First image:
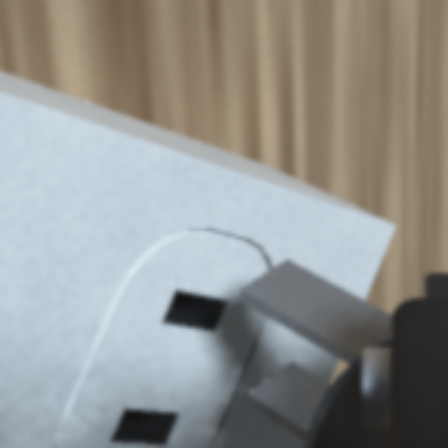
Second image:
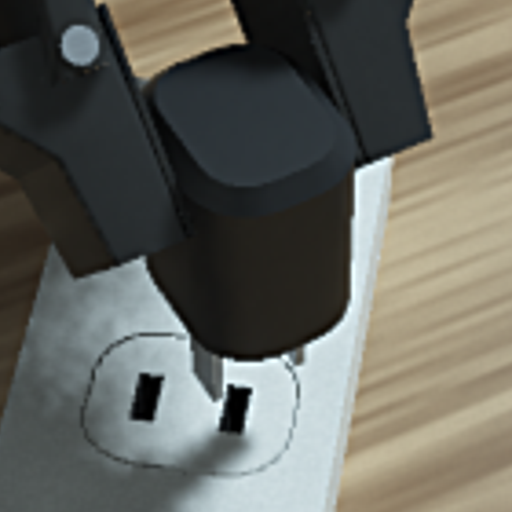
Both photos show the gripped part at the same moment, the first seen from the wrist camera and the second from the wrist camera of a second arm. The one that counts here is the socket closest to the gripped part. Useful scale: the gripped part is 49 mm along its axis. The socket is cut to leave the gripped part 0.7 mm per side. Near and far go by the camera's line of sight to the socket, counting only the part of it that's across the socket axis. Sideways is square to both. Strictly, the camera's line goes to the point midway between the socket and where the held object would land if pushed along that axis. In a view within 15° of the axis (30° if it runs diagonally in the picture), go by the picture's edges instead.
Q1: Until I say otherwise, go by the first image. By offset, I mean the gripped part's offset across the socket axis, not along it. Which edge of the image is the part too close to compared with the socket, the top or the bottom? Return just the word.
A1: top

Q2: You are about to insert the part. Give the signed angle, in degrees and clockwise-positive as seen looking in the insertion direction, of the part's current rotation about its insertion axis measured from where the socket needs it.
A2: -38°
